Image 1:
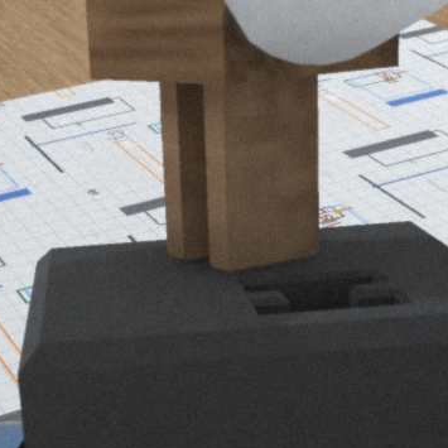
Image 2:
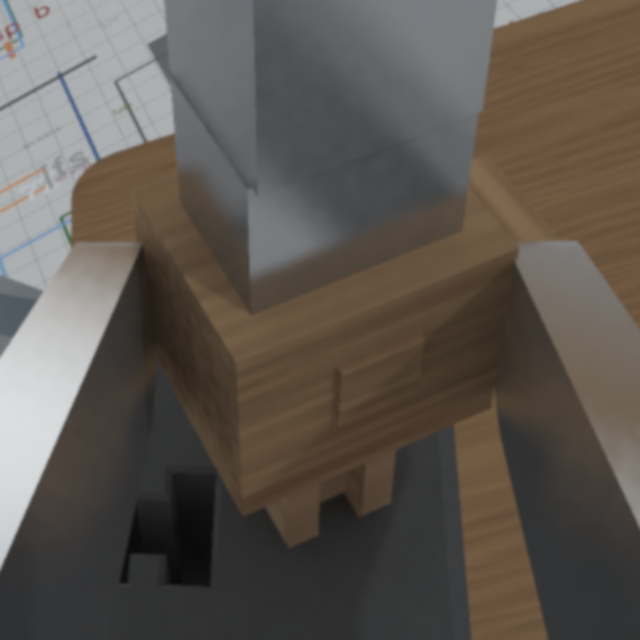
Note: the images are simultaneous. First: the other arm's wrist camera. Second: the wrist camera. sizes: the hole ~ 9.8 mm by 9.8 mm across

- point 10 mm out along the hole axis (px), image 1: (317, 148)
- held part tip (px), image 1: (242, 255)

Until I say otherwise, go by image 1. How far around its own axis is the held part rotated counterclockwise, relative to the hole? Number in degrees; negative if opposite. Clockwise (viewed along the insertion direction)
28
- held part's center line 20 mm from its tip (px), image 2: (316, 329)

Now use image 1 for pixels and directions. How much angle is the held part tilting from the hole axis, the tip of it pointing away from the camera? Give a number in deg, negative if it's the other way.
-1

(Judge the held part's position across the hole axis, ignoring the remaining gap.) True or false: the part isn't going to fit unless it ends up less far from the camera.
True

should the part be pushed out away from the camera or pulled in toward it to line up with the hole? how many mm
pulled in toward the camera, 11.8 mm
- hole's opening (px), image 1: (319, 290)
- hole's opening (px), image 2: (150, 523)
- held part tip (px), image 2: (312, 483)
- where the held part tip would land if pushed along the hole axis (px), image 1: (242, 258)
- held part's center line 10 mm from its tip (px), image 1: (238, 130)

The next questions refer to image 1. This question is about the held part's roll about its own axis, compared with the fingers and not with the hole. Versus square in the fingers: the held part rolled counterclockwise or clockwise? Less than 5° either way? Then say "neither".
counterclockwise
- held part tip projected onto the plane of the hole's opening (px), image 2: (312, 484)
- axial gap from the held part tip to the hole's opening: 0.2 mm
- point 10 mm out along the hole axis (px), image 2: (139, 452)

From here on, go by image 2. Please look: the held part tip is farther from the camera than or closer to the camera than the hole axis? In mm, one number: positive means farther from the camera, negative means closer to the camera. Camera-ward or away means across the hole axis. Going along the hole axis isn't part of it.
2.7
